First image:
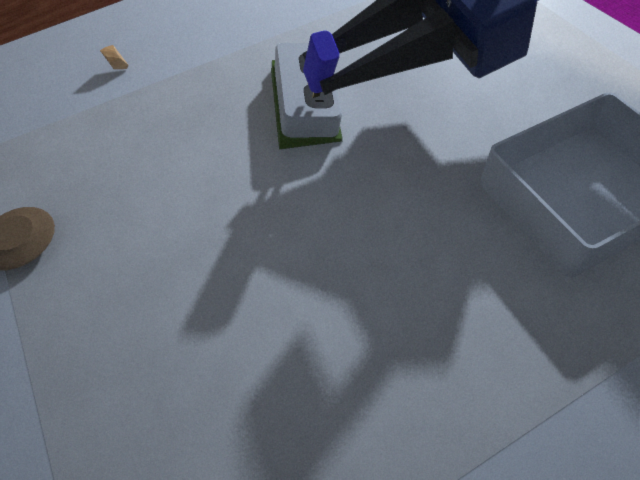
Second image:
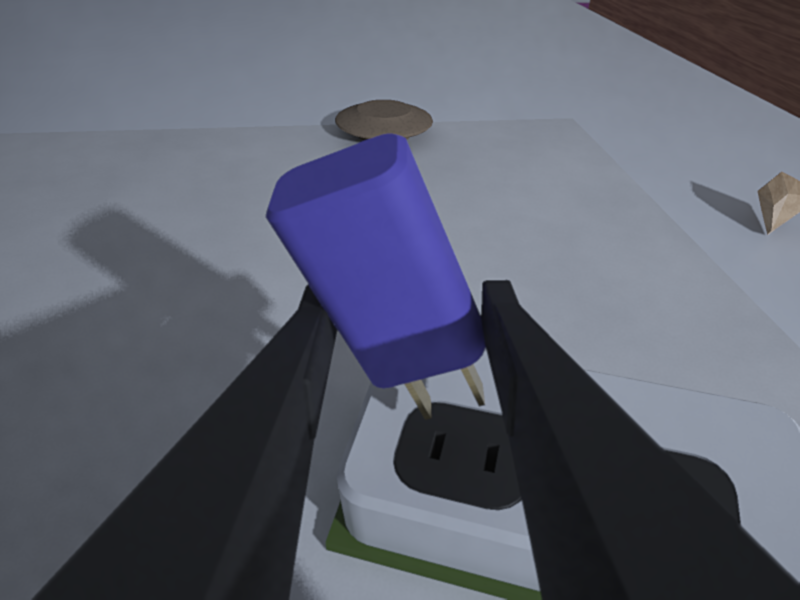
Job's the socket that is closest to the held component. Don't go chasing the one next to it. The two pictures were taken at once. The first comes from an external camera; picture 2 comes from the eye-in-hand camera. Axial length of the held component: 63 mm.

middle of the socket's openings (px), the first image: [318, 96]
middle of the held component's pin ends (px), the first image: [313, 89]
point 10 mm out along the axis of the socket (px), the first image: [319, 86]
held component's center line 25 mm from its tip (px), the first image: [317, 74]
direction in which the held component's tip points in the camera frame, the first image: [-0.15, 0.22, 0.96]
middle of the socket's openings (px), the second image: [464, 451]
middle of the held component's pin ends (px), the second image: [454, 402]
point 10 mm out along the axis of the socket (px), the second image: [466, 427]
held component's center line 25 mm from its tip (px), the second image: [415, 328]
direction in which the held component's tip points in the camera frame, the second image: [0.37, 0.71, 0.60]
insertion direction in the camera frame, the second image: [0.02, 0.70, 0.71]
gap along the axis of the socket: 9.7 mm
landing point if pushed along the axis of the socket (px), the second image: [453, 426]
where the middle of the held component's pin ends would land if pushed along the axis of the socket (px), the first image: [312, 99]
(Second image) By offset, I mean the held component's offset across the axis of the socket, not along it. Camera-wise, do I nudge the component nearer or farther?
nearer
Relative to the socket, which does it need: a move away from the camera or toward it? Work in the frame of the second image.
toward
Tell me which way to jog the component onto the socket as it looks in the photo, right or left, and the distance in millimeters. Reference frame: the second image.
Right, 3.1 millimeters
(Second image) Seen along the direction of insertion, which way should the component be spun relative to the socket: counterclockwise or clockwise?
It should be spun clockwise.
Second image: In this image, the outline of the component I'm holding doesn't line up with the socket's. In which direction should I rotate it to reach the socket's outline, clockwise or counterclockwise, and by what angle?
Clockwise, 15.8°.
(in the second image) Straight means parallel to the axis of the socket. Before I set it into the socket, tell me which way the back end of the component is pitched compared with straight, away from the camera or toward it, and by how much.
Away from the camera by 2.4°
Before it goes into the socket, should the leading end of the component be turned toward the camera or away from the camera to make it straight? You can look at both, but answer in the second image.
away
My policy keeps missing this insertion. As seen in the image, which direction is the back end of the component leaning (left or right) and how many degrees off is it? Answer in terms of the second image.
Left, 21.1 degrees
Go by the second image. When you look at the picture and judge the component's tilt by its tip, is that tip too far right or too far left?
The tip is too far right.
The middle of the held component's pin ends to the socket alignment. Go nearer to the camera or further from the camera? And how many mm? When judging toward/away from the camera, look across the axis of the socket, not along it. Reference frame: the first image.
5.0 mm further
